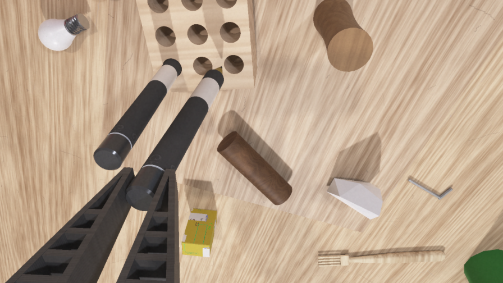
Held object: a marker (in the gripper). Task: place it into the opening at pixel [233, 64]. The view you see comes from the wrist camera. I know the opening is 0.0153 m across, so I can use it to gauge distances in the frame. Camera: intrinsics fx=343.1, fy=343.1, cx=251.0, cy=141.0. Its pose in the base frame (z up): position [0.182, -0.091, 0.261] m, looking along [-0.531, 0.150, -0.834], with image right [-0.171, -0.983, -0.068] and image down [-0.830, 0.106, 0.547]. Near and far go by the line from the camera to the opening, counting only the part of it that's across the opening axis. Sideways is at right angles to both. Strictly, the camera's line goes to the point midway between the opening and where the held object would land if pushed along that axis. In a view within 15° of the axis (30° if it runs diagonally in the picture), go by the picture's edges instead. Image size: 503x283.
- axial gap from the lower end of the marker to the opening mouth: 5.3 mm

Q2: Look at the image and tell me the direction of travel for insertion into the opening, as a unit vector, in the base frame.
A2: [0.00, 0.00, -1.00]
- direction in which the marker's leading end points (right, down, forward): [0.15, -0.54, 0.83]
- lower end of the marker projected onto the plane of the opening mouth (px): (222, 64)

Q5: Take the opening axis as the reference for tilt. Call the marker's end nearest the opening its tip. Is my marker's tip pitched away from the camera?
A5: No.

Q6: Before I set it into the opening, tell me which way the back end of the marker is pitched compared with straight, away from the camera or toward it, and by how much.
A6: Away from the camera by 2°

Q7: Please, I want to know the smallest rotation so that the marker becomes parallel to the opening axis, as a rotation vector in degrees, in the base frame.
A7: [5, -1, 0]
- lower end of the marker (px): (221, 67)
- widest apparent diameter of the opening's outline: 20 px
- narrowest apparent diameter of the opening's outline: 19 px

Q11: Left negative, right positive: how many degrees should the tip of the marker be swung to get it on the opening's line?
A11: -4°

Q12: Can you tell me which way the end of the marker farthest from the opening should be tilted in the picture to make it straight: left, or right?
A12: Right

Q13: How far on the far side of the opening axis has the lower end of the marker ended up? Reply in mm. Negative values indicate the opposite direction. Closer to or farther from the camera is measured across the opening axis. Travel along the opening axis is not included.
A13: +3.3
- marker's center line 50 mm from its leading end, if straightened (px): (210, 96)
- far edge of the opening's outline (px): (230, 73)
